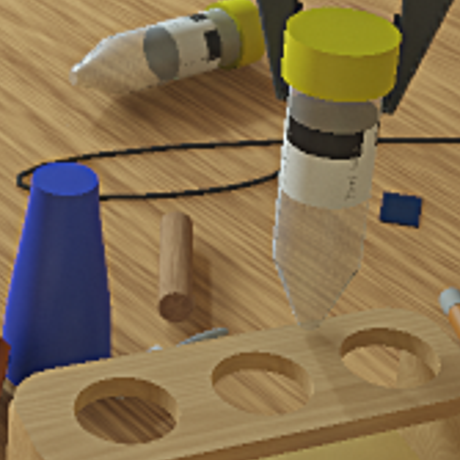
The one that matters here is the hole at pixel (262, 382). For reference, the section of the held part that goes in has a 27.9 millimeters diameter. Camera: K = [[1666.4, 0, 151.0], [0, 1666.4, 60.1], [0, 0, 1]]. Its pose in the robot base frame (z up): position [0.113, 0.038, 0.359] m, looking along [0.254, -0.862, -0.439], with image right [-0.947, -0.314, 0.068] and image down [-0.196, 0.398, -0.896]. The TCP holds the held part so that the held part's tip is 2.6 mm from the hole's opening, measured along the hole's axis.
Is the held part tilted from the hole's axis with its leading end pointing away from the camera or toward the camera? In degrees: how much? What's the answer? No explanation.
0°
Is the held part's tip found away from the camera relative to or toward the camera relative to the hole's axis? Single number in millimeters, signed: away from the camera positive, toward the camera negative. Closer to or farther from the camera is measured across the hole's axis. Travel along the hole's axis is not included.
30.7
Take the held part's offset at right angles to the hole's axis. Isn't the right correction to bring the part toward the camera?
Yes
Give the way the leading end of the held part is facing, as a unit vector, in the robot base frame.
[-0.01, 0.00, -1.00]
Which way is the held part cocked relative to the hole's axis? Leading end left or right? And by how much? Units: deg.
1° right
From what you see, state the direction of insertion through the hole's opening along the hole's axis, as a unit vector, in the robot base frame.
[0.00, 0.00, -1.00]
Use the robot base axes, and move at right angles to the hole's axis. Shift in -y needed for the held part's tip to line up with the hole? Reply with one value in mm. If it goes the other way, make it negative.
-32.3
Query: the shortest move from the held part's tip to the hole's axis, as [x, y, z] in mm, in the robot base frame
[6.4, 32.3, 0.0]
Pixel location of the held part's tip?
(308, 323)
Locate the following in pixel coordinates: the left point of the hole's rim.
(211, 375)
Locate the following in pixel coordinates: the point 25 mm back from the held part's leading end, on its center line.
(316, 257)
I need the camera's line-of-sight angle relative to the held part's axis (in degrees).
56
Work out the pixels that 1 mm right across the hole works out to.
3.3
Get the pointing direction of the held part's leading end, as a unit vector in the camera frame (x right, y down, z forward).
[-0.06, 0.90, 0.44]
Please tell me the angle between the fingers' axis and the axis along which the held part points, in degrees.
46
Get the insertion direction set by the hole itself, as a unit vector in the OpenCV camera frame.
[-0.07, 0.90, 0.44]
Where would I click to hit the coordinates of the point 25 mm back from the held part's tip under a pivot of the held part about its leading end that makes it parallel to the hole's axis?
(317, 257)
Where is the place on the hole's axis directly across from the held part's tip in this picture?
(263, 375)
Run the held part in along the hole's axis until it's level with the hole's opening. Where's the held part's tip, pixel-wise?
(307, 330)
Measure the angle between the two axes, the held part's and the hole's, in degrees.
1
